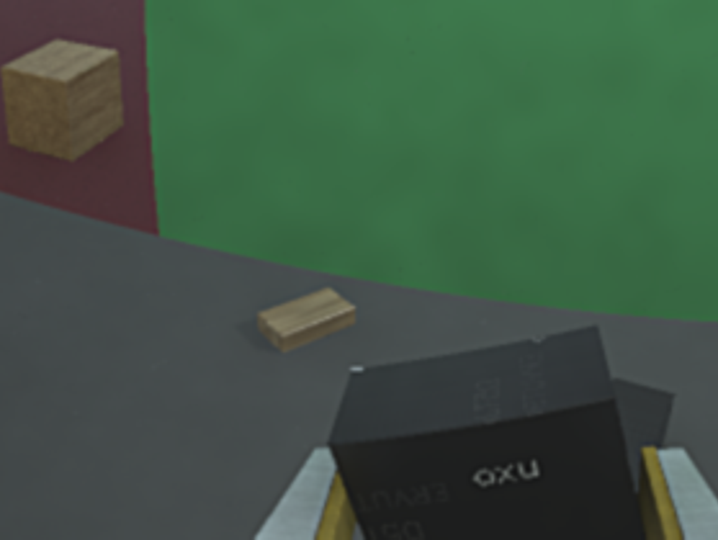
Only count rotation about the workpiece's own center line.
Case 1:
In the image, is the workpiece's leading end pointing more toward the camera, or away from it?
away
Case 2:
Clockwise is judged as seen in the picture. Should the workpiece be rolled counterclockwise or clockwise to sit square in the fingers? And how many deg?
clockwise, 13 degrees
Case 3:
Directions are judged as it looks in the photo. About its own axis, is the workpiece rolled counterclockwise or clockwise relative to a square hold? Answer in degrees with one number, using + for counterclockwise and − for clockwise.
13
